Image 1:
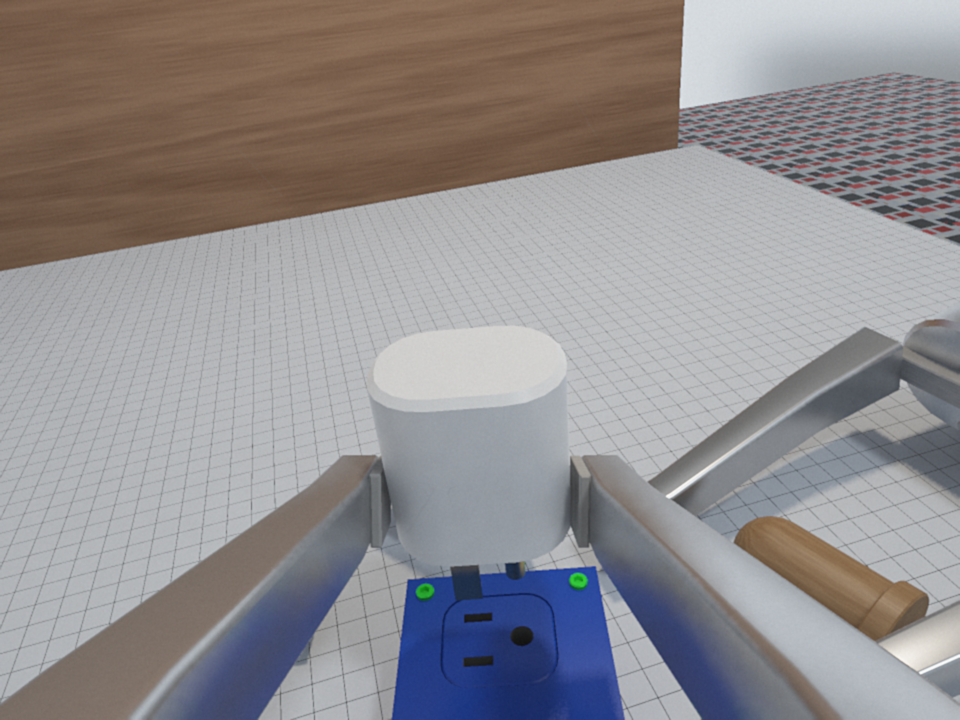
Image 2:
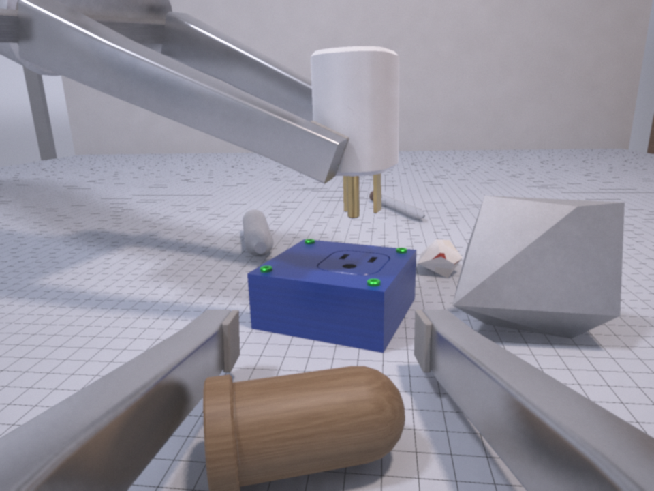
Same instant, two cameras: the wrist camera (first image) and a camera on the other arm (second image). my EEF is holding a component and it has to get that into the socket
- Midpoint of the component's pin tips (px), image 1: (491, 575)
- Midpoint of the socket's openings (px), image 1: (498, 637)
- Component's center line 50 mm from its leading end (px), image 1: (470, 403)
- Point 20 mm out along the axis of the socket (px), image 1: (491, 582)
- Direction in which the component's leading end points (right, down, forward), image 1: [0.09, 0.85, 0.52]
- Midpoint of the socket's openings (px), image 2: (354, 261)
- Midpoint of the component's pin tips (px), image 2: (358, 214)
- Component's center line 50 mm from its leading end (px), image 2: (356, 82)
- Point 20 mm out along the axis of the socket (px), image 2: (354, 214)
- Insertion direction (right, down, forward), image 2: [0.02, 0.96, 0.29]
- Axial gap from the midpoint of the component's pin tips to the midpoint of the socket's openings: 20.5 mm
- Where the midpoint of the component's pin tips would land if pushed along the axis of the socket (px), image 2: (358, 262)
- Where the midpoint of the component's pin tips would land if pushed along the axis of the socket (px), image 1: (498, 630)

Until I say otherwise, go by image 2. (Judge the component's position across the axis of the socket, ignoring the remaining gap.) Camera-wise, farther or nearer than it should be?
Nearer

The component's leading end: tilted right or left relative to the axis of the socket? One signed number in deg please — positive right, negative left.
1

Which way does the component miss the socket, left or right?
right

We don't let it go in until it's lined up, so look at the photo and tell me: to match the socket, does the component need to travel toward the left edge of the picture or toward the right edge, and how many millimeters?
Toward the left edge, 1.8 mm

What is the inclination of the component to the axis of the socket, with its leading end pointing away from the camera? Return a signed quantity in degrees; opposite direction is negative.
0

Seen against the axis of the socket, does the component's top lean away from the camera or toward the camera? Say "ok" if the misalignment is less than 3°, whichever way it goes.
ok

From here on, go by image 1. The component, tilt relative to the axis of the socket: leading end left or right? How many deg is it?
0°

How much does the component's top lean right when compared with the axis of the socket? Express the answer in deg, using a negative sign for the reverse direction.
0

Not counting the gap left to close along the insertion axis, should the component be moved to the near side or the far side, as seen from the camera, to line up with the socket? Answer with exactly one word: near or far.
near

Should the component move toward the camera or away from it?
toward
